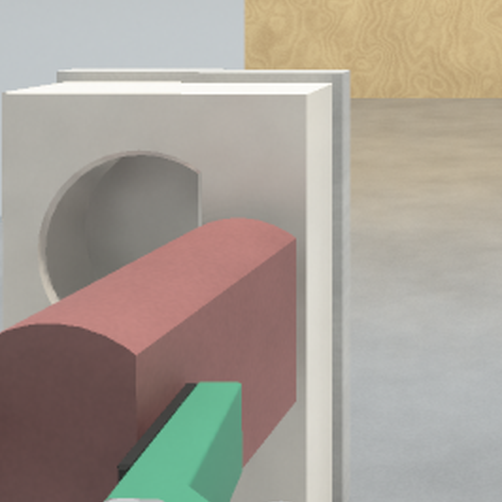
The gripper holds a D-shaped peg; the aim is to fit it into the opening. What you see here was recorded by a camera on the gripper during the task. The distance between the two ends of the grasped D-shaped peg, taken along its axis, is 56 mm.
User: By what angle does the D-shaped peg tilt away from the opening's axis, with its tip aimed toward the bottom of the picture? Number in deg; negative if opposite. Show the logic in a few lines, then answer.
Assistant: Tip at (241, 317)
50 mm back along its center line: (83, 449)
If it were straight, that would be at (127, 451)
The difference has a component of 0.1 px toward the top of the picture
At about 7.82 px/mm, that's 0.1 / 7.82 = 0.0 mm
Its rear end leans asin(0.0 / 50) = 0° that way
Final answer: 0
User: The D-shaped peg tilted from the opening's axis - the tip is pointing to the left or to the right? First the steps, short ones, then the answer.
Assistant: Tip at (241, 317)
50 mm back along its center line: (83, 449)
If it were straight, that would be at (127, 451)
The difference has a component of 45.3 px to the left
At about 7.83 px/mm, that's 45.3 / 7.83 = 5.8 mm
Its rear end leans asin(5.8 / 50) = 7° that way, so its tip points to the right
Final answer: Right
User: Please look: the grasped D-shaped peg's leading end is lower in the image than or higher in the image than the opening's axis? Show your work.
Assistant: Tip at (241, 317), opening at (140, 253)
Gap along the axis ≈ 5.9 mm
Pushed straight in, it lands at (250, 306)
Its miss has a component of 52.1 px toward the bottom of the picture
Scale that way ≈ 5.28 px/mm
Offset = 52.1 / 5.28 = 9.9 mm
Final answer: Lower
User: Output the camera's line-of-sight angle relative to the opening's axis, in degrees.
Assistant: 26°
